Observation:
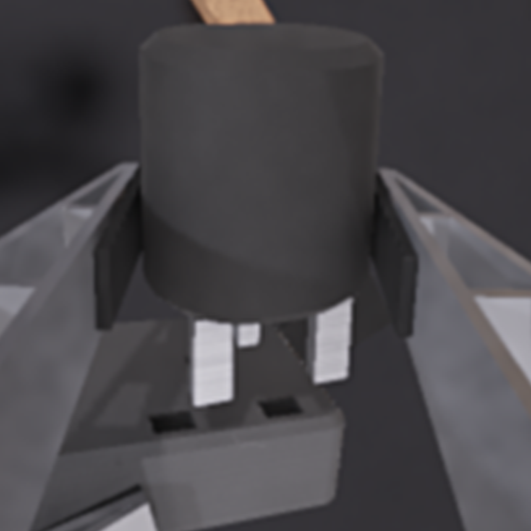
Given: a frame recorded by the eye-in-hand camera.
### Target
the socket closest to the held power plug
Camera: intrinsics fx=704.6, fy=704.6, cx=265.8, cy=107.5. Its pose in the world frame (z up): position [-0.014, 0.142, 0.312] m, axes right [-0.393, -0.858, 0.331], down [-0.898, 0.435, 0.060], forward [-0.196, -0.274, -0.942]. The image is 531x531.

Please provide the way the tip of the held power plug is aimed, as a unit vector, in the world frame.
[-0.91, 0.38, -0.17]

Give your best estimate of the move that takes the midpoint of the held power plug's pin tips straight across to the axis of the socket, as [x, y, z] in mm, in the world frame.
[3.2, 3.2, -9.8]

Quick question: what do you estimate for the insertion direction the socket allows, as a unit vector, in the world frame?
[-0.87, 0.47, -0.13]

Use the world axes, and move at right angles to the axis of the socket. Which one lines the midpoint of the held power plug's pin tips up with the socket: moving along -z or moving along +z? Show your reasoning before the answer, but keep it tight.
Move right ≈ -7.3 mm, along [-0.48, -0.81, 0.33]
Move to the far side ≈ 8.0 mm, along [-0.05, -0.35, -0.94]
z: -7.3 × 0.33 + 8.0 × -0.94 = -9.9 mm
So: -z

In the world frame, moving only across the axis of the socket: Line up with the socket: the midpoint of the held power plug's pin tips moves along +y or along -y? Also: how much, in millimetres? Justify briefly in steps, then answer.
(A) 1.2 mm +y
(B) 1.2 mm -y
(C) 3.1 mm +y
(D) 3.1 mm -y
Move right ≈ -7.3 mm, along [-0.48, -0.81, 0.33]
Move to the far side ≈ 8.0 mm, along [-0.05, -0.35, -0.94]
y: -7.3 × -0.81 + 8.0 × -0.35 = 3.1 mm
So: C

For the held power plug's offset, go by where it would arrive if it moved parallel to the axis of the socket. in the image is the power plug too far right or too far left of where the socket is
too far right

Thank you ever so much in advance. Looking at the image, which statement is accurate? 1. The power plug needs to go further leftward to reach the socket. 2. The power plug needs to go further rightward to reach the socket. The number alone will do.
1

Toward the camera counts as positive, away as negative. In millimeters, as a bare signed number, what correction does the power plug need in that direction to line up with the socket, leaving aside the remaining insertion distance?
-8.0

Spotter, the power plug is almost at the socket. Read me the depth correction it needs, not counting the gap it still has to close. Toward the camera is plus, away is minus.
-8.0 mm

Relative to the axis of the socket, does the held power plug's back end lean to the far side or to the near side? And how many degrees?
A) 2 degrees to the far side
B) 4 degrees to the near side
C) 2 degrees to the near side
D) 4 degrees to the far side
B

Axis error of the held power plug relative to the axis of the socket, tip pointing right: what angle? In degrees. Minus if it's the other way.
4

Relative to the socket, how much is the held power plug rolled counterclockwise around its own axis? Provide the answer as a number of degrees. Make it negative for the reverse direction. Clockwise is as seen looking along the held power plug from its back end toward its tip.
-2

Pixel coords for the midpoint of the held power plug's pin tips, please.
[253, 356]

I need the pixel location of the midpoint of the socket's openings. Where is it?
[213, 387]

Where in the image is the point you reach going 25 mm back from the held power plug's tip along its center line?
[256, 236]

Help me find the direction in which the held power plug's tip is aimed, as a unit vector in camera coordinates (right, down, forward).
[-0.03, 0.97, 0.24]

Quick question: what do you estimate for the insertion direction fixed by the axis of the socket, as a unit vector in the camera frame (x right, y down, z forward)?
[-0.10, 0.98, 0.17]

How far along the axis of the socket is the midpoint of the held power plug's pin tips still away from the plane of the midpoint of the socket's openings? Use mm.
12.0 mm

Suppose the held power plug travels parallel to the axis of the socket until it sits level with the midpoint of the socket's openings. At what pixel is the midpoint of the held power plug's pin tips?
[247, 413]

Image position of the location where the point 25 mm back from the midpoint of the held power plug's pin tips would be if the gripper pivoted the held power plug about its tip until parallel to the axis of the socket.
[266, 232]
